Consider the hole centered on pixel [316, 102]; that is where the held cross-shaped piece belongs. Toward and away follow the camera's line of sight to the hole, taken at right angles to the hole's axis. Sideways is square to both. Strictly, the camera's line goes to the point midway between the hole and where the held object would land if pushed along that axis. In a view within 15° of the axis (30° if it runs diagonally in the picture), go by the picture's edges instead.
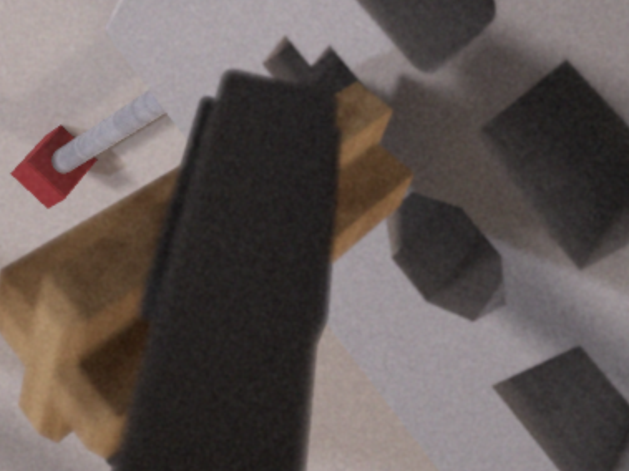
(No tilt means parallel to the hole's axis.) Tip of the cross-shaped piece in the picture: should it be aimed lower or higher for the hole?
higher

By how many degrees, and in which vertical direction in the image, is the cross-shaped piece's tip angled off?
4.2° down

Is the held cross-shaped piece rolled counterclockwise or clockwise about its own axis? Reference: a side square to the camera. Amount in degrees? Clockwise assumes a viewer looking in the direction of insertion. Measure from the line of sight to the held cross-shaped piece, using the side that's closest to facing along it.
counterclockwise, 24.0°

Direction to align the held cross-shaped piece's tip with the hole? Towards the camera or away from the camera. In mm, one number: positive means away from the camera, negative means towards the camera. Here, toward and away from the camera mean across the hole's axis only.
8.4

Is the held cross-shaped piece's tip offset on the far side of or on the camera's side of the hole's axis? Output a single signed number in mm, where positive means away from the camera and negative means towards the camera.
-8.4

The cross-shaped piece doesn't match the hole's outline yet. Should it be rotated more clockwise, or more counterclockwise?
It should be rotated more clockwise.

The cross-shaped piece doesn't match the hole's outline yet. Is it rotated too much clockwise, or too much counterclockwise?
It's rotated too much counterclockwise.

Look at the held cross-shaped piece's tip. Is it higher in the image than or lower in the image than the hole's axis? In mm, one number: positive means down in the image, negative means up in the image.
7.5

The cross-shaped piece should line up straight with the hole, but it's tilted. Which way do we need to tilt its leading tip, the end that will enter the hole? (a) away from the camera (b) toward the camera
b

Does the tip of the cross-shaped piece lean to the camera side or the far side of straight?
It leans to the far side, by 3.9°.

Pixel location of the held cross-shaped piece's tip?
(360, 141)

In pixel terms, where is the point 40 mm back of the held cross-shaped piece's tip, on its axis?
(89, 333)

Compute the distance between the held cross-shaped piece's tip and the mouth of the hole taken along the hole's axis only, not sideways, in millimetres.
5.0 mm

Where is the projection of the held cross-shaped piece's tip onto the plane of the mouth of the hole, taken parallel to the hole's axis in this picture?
(382, 122)
